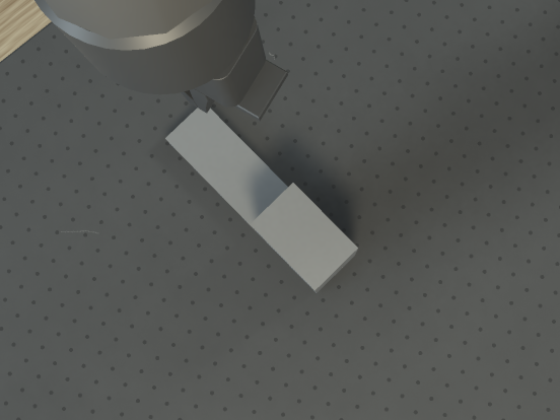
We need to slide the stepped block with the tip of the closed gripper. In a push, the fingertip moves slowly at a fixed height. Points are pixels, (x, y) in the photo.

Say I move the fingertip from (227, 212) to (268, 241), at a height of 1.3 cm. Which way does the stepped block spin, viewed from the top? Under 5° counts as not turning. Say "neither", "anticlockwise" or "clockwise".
anticlockwise
